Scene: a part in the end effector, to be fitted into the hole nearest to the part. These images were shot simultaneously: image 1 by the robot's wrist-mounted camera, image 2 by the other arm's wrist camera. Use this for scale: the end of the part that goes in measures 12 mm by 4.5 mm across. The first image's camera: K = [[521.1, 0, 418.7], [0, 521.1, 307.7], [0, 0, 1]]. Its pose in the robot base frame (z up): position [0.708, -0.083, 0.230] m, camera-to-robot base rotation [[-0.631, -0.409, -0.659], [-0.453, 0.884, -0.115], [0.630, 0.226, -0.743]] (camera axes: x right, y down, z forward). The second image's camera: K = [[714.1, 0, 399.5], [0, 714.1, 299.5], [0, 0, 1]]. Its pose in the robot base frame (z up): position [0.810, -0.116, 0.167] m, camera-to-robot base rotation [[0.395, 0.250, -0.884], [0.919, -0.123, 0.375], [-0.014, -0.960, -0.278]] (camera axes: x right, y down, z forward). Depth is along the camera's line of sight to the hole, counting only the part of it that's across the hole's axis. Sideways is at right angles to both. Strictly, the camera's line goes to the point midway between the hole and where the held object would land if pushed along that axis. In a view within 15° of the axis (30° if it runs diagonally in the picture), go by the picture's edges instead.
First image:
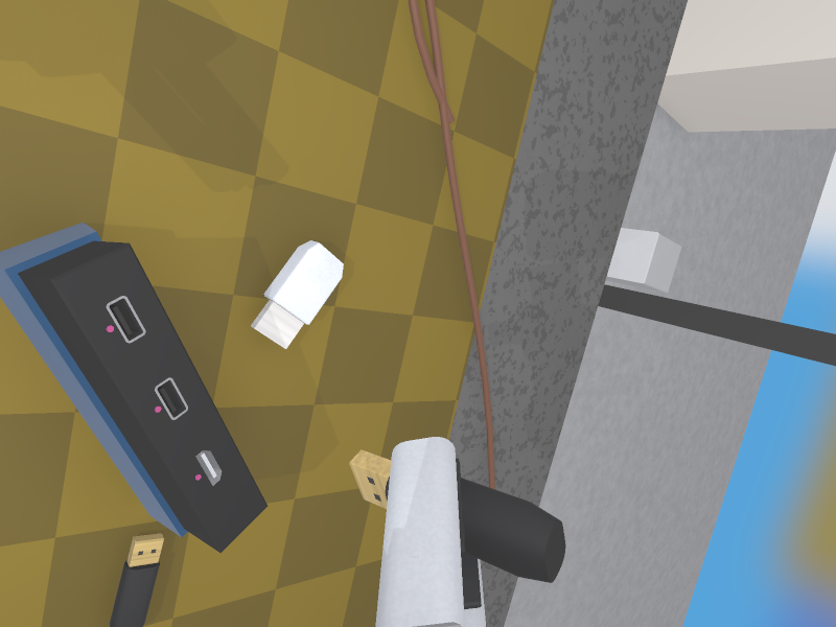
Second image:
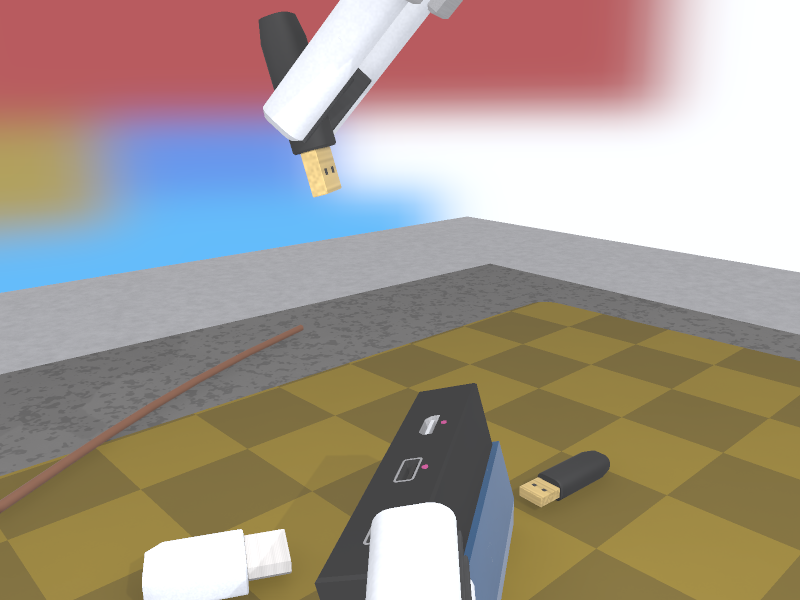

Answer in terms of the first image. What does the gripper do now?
It's lined up and straight, so push it straight in.

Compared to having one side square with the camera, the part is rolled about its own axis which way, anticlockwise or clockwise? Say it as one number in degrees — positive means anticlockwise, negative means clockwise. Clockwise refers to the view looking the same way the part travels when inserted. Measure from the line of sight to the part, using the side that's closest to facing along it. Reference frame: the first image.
-32
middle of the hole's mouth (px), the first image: (171, 399)
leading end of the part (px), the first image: (362, 474)
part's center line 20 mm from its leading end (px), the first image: (432, 502)
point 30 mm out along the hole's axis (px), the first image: (224, 419)
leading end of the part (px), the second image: (327, 192)
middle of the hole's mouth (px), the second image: (408, 469)
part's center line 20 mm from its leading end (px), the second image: (306, 120)
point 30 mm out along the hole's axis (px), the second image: (381, 377)
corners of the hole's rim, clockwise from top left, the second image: (405, 460), (420, 458), (411, 479), (395, 481)
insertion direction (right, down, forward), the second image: [0.26, 0.94, 0.21]
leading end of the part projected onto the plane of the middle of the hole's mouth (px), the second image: (408, 469)
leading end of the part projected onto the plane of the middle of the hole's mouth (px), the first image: (171, 398)

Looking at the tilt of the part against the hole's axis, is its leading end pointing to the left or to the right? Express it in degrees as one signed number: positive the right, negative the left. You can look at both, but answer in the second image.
0
